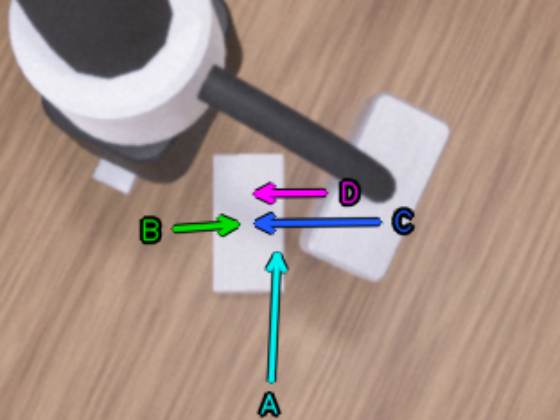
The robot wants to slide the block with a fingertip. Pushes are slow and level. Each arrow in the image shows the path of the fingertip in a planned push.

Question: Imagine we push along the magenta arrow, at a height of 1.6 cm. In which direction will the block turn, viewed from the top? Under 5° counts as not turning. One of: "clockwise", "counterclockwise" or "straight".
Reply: counterclockwise
